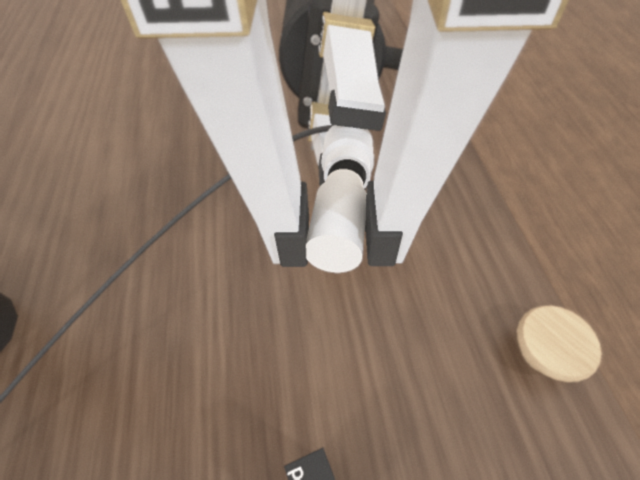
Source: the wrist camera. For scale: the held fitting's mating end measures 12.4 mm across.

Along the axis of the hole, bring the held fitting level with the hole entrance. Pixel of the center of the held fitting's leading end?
[345, 166]

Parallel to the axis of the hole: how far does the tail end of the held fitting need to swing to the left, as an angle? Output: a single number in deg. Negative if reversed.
-4

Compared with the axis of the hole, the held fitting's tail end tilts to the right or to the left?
Left

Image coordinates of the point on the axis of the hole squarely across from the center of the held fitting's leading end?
[346, 194]

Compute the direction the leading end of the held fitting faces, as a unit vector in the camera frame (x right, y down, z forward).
[0.15, -0.74, 0.65]

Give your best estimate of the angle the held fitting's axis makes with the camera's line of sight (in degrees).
41°

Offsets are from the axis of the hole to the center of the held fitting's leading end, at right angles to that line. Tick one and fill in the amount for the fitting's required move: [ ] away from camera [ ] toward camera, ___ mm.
Away from camera, 4 mm

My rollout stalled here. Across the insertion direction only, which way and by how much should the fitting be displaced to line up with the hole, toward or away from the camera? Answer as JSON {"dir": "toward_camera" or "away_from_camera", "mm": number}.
{"dir": "away_from_camera", "mm": 4}

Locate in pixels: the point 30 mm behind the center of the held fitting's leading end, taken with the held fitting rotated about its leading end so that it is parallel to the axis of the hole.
[341, 242]

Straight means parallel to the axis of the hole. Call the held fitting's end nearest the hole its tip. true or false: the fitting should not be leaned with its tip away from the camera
false

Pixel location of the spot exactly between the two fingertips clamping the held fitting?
[337, 239]

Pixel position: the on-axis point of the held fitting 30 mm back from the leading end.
[333, 253]

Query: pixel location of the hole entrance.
[346, 176]
